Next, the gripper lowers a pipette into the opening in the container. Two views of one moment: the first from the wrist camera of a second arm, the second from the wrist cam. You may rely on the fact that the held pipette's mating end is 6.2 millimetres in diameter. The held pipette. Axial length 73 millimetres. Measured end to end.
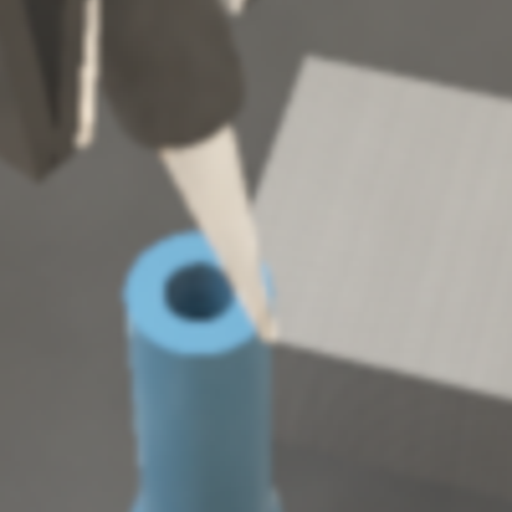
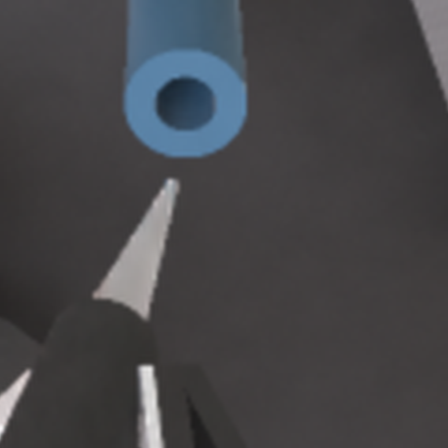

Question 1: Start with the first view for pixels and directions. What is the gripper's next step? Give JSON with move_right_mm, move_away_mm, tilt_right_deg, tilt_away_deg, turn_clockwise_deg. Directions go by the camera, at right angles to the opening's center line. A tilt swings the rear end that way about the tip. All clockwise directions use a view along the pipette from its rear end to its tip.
{"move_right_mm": -6.0, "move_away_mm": 6.2, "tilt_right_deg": 11, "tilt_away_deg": 4, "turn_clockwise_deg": 0}
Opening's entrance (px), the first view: [199, 292]
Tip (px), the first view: [268, 334]
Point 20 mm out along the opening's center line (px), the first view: [195, 152]
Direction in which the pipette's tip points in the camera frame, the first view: [0.19, 0.57, 0.80]
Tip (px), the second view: [172, 184]
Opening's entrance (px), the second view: [185, 104]
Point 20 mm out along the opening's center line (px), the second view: [187, 200]
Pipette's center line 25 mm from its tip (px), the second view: [127, 290]
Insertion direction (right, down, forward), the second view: [0.08, -0.39, 0.92]
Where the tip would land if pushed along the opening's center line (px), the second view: [171, 173]
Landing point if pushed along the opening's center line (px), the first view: [268, 350]
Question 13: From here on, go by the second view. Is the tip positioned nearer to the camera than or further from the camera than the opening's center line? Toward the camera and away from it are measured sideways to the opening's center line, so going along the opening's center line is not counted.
Further
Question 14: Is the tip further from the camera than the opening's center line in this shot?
Yes
